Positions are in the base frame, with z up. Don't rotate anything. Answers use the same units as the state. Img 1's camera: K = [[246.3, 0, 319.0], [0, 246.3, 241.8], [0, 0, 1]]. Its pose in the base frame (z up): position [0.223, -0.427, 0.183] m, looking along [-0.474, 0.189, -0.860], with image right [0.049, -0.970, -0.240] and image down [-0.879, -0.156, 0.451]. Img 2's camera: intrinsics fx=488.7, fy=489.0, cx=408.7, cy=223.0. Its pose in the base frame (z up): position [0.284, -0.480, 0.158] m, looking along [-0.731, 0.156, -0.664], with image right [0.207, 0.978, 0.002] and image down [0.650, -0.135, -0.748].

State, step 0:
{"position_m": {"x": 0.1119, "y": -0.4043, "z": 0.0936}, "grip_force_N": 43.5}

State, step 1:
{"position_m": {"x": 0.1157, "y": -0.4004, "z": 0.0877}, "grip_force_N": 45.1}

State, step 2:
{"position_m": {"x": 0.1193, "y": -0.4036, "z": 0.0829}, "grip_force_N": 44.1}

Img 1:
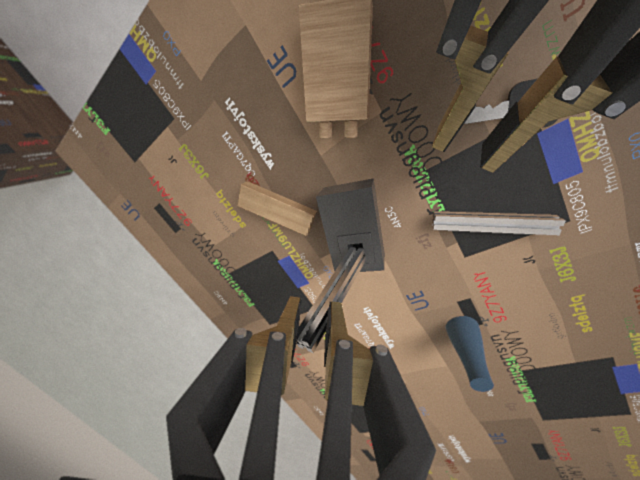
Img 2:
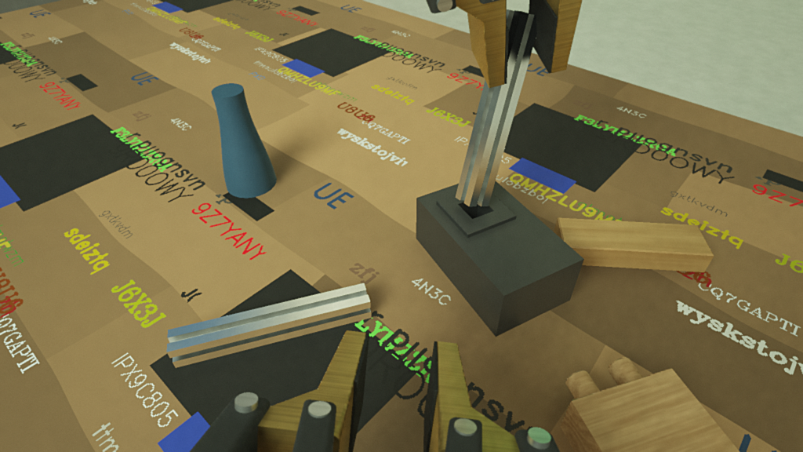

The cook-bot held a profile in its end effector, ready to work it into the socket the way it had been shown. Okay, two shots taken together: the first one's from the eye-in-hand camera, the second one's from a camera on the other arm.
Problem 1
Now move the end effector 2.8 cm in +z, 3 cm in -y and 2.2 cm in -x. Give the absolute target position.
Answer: {"x": 0.0973, "y": -0.4336, "z": 0.1109}
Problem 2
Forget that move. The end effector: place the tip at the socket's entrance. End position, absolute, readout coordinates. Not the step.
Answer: {"x": 0.1196, "y": -0.4016, "z": 0.0798}
